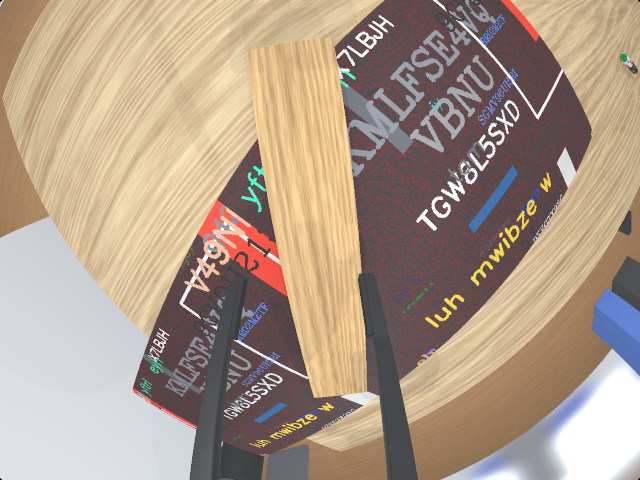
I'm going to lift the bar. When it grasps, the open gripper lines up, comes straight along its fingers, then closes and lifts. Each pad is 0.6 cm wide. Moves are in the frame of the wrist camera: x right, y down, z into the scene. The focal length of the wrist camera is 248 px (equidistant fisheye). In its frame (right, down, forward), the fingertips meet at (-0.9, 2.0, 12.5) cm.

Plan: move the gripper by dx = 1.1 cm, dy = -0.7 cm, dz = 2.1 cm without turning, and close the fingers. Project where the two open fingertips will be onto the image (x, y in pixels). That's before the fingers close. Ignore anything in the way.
(273, 263) and (370, 259)

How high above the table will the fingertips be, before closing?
0.8 cm

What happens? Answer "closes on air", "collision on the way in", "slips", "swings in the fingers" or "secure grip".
secure grip

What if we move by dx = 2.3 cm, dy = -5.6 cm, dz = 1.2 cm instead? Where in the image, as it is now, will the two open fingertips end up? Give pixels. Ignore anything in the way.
(291, 178) and (392, 176)
